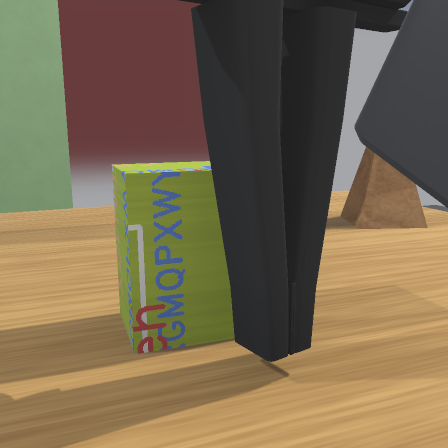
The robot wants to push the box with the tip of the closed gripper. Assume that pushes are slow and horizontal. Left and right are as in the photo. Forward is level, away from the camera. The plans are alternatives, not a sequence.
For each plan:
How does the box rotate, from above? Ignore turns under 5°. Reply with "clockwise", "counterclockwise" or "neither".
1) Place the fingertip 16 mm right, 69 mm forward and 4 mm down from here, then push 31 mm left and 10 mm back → counterclockwise
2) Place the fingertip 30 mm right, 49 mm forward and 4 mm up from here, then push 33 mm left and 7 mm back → neither
